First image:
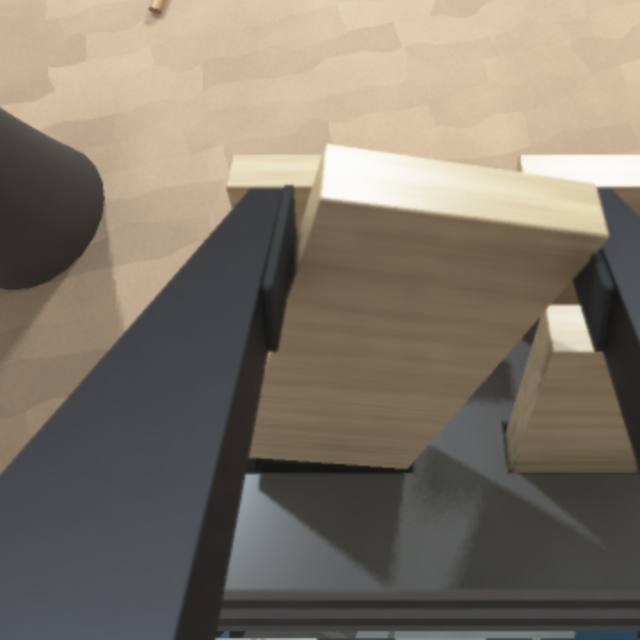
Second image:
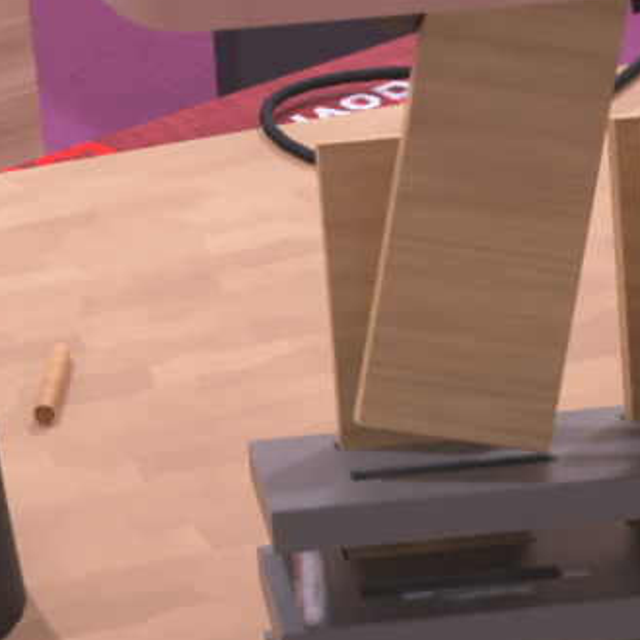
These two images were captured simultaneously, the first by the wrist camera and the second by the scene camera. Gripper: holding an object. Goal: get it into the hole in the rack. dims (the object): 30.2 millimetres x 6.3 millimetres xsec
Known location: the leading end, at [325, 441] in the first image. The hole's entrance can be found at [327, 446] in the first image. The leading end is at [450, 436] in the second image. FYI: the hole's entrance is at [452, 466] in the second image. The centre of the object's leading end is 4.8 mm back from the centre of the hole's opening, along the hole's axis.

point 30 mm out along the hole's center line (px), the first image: [315, 384]
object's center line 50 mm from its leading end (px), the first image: [390, 326]
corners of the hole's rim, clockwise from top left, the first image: [245, 423], [411, 423], [412, 471], [238, 471]
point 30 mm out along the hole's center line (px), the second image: [438, 276]
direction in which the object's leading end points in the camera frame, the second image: [-0.16, 0.98, 0.13]
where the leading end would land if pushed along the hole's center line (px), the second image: [453, 466]
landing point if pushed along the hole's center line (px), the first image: [327, 450]
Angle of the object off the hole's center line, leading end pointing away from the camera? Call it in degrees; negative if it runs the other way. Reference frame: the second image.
-1.3
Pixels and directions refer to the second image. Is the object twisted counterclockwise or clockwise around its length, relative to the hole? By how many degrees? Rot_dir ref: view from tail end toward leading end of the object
0.0°
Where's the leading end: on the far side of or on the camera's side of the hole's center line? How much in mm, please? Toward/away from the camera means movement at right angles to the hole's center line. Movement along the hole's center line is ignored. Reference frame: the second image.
camera's side, 0.5 mm
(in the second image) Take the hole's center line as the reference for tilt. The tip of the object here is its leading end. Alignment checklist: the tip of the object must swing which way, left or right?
right
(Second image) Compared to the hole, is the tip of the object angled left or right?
Left.
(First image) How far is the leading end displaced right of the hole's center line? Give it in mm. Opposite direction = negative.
-0.1
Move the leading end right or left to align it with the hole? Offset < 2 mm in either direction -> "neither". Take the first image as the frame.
neither
